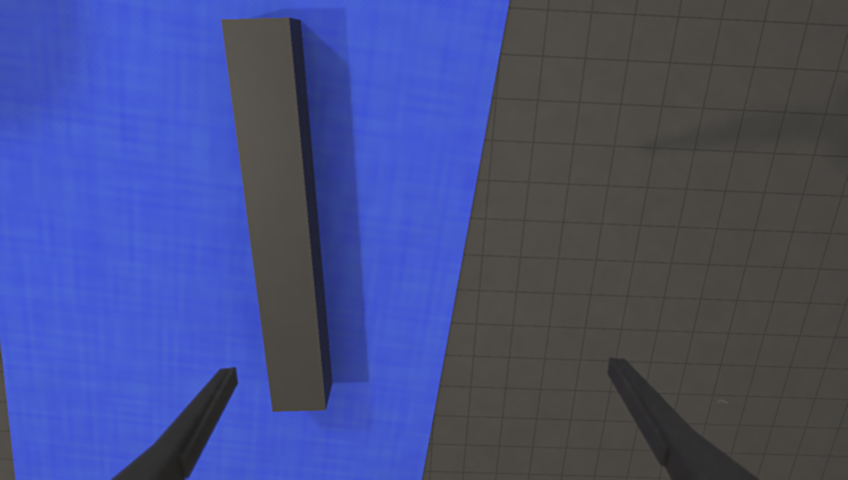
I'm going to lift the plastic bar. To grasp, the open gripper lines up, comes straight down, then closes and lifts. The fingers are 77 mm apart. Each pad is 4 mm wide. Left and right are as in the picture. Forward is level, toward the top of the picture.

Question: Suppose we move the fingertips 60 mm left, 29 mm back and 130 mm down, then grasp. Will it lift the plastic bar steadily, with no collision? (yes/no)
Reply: yes

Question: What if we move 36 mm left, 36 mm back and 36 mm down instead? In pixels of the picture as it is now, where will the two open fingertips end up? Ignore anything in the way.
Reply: (164, 413) and (431, 406)

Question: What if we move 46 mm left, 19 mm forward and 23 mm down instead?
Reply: (60, 250) and (391, 243)

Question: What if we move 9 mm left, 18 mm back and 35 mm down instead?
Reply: (250, 359) and (528, 353)

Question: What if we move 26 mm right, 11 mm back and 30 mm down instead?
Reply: (375, 346) and (665, 339)

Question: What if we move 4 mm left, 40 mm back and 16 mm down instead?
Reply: (258, 475) and (556, 467)

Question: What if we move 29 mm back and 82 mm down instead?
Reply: (313, 317) and (526, 312)

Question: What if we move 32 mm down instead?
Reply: (274, 305) and (568, 298)
